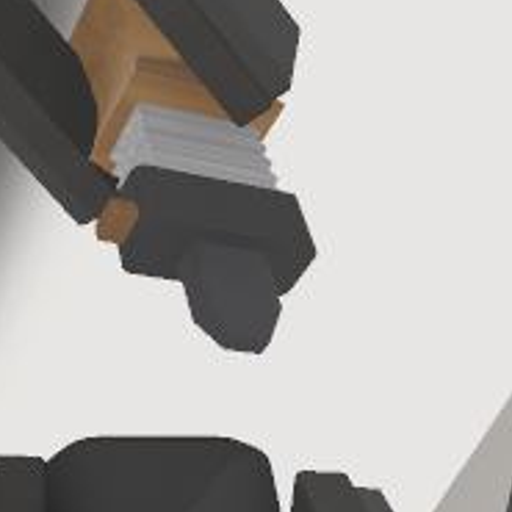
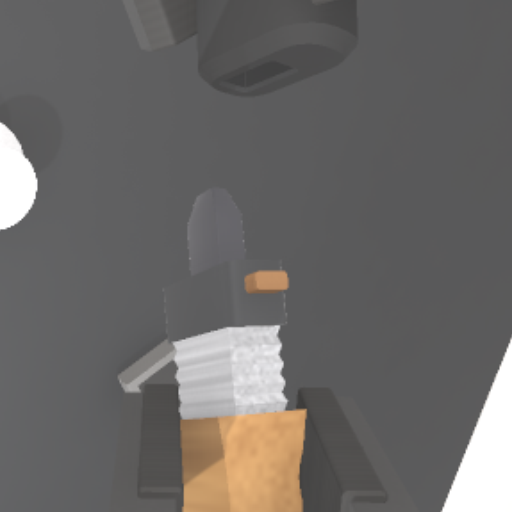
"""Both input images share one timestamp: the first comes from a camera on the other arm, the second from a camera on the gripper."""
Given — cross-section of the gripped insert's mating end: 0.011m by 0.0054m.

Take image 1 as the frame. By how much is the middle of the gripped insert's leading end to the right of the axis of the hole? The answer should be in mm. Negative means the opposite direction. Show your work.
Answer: Tip at (247, 345), hole at (178, 462)
Gap along the axis ≈ 17.7 mm
Pushed straight in, it lands at (271, 457)
Its miss has a component of 91.8 px right
Scale that way ≈ 8.26 px/mm
Offset = 91.8 / 8.26 = 11.1 mm
Answer: +11.1

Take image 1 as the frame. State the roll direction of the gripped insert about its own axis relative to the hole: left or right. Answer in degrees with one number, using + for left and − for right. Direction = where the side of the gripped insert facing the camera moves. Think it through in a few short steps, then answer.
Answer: Across its tip, its midline runs from (227, 342) to (266, 347)
Matched to the hole, that would run from (225, 346) to (268, 344)
So it's rolled about 15° right
Answer: -15

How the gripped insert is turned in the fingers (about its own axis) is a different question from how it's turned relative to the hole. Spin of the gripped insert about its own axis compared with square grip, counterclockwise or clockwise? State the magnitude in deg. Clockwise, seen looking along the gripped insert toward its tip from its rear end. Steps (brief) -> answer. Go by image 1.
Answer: Across its tip, its midline runs from (227, 342) to (266, 347)
Square in the fingers, that would run from (233, 336) to (259, 353)
So it's rolled about 25° clockwise
Answer: clockwise, 25°

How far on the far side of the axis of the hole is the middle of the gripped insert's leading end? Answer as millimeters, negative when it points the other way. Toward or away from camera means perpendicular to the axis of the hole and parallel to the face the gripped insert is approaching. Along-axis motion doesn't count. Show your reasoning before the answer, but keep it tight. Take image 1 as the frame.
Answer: Image 1: tip at (247, 345), hole at (178, 462)
Image 2: tip at (210, 192), hole at (258, 77)
Let g be the gap along the axis, d the offset away from image 1's camera, and s the offset to the right in image 1
s ≈ 11.1 mm
In image 1 it looks 13.8 mm out along the axis: 0.85 g - 0.53 d + 0.02 s = 13.8
In image 2 it looks 19.0 mm out along the axis: 0.93 g + 0.33 d + 0.14 s = 19.0
Solving: g = 17.7 mm, d = 2.8 mm
Answer: +2.8

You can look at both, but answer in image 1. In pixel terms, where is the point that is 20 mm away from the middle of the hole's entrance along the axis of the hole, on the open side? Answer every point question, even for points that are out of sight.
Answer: (158, 335)

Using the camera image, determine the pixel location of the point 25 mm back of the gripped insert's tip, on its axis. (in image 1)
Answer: (205, 210)

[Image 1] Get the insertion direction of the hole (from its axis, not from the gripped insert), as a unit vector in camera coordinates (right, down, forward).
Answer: [0.08, 0.81, -0.58]

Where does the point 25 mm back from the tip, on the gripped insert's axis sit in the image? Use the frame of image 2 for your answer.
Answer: (223, 330)

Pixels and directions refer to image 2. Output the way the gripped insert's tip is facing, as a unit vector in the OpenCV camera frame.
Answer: [-0.09, -0.99, 0.07]

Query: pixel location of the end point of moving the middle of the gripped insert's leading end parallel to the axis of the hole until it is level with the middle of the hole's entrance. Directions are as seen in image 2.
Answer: (207, 95)
